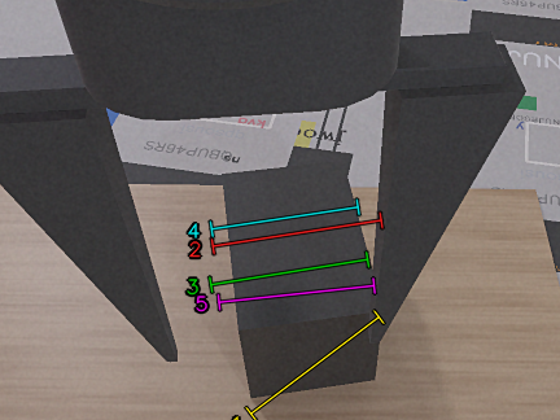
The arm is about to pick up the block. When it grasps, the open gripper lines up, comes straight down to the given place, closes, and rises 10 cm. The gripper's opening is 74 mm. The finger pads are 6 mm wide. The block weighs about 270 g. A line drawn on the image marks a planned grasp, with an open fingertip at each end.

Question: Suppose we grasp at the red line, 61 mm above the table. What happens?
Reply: The fingers miss it, and close on air.
